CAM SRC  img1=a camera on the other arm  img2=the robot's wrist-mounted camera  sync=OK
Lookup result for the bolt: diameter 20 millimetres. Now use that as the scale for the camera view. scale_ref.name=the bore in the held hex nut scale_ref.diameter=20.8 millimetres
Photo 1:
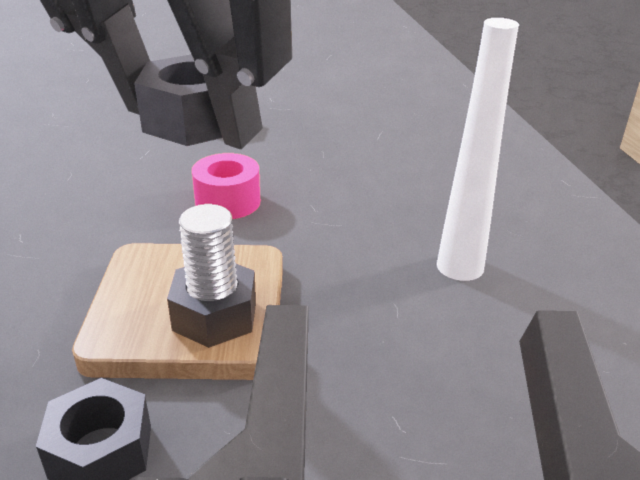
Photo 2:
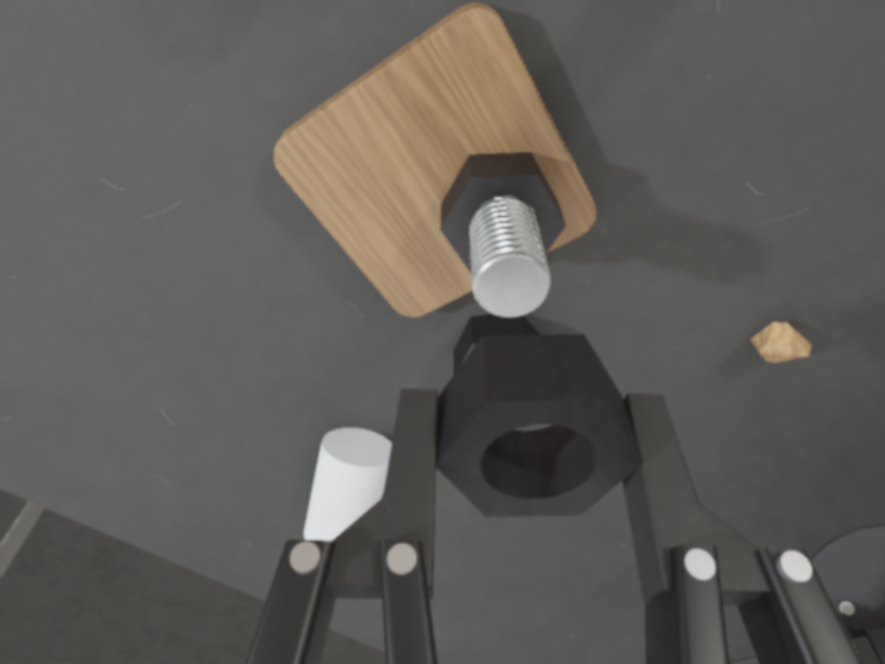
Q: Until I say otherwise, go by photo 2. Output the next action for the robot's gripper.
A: It's lined up and straight, so slide it straight on.

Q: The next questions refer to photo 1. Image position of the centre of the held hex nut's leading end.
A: (196, 121)

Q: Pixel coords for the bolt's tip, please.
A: (205, 217)

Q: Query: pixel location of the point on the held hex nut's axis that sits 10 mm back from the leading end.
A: (193, 93)

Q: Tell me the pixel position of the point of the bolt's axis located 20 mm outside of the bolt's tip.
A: (200, 169)

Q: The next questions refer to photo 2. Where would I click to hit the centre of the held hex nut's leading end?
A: (528, 395)

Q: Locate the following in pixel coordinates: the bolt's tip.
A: (512, 288)

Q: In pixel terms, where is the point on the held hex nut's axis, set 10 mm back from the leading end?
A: (533, 434)

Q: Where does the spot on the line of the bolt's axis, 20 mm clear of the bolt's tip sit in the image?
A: (519, 338)

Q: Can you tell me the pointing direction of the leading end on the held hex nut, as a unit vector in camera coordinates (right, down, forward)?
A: [0.01, -0.63, 0.78]

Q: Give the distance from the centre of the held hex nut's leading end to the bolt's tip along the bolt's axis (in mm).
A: 38 mm

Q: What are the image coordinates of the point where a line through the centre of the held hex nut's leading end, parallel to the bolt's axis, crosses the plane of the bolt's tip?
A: (511, 288)

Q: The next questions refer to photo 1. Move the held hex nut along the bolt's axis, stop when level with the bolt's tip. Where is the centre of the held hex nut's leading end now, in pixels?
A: (205, 217)
